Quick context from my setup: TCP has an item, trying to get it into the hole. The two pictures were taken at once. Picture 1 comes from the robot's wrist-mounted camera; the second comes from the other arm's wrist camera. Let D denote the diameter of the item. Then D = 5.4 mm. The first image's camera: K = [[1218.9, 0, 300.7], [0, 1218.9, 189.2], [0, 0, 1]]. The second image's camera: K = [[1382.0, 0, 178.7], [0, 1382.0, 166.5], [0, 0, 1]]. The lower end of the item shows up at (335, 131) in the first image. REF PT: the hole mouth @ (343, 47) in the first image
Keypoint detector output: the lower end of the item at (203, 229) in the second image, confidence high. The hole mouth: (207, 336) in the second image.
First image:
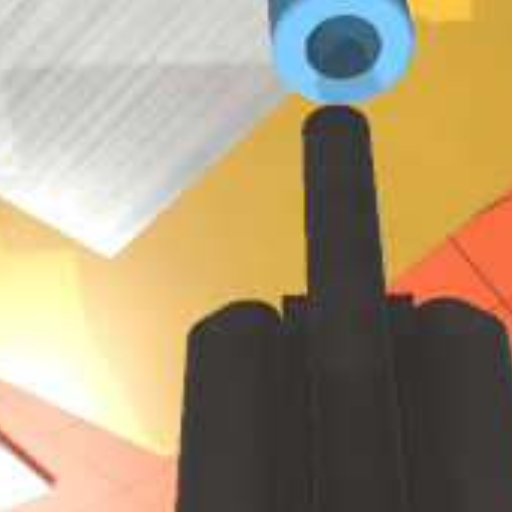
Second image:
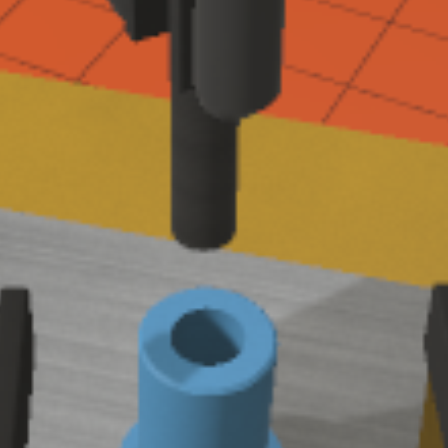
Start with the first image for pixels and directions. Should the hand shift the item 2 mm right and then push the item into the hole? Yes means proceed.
No. Tilt the item's tail end 3° right, pivoting on its leading end. Then make that move, and slide it straight in.
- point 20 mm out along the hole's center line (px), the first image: (368, 199)
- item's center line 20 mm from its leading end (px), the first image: (347, 316)
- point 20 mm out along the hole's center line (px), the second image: (216, 169)
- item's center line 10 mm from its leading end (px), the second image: (204, 135)
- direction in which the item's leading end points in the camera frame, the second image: [0.00, 0.76, 0.64]
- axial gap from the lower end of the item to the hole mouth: 12 mm
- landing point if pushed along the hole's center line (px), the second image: (199, 323)
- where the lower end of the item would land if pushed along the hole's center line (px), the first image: (323, 47)
